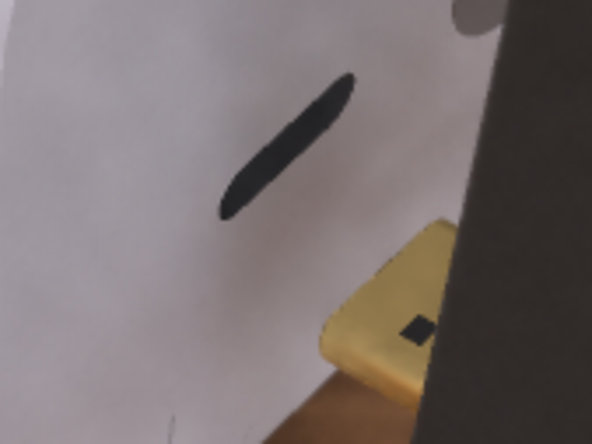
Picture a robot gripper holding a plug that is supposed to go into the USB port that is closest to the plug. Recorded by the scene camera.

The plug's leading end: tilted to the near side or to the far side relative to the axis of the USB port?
far side
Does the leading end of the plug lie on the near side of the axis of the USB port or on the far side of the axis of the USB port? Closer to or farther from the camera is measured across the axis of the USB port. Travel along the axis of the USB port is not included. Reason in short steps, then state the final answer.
Leading end at [380, 285], USB port at [287, 146]
Gap along the axis ≈ 5.4 mm
Pushed straight in, it lands at [270, 213]
Its miss has a component of 23.3 px to the far side
Scale that way ≈ 8.34 px/mm
Offset = 23.3 / 8.34 = 2.8 mm
So: far side
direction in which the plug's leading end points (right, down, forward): [-0.74, -0.43, 0.51]
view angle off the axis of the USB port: 71°
